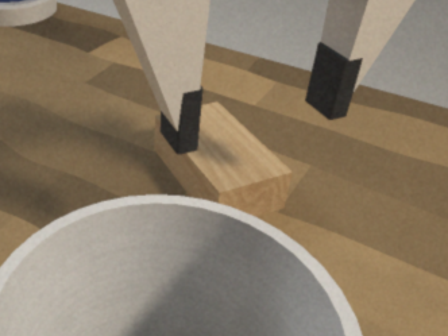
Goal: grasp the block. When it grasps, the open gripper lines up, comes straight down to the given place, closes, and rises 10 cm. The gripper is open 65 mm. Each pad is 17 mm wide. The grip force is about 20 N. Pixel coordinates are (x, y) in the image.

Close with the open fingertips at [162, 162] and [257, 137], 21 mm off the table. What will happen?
It's held firmly, and lifts cleanly.
